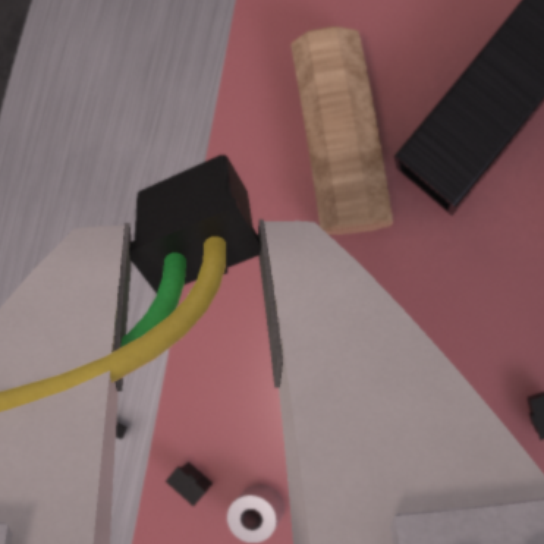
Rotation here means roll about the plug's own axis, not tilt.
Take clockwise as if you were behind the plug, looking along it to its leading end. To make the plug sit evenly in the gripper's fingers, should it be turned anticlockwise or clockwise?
clockwise
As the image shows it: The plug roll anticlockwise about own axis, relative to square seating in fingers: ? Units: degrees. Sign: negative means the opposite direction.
26
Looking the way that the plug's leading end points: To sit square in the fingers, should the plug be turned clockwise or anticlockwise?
clockwise
